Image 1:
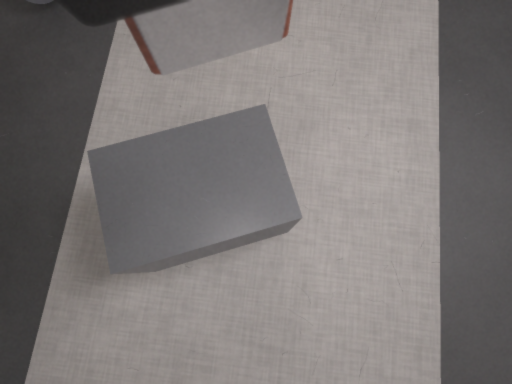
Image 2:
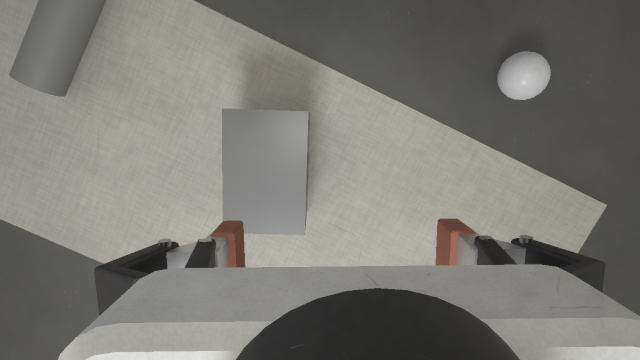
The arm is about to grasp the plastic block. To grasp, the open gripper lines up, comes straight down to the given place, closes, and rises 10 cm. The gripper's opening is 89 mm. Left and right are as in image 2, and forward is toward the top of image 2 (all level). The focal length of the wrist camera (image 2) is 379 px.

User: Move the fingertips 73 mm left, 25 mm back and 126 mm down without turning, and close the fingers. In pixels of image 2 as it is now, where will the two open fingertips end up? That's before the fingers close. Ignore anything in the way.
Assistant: (185, 224) and (295, 223)

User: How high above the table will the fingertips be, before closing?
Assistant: 32 mm

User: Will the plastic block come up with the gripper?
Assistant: No.

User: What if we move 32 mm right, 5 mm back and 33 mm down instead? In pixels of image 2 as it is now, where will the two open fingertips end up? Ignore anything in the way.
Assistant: (314, 236) and (474, 234)

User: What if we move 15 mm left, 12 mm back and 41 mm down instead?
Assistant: (233, 242) and (387, 241)
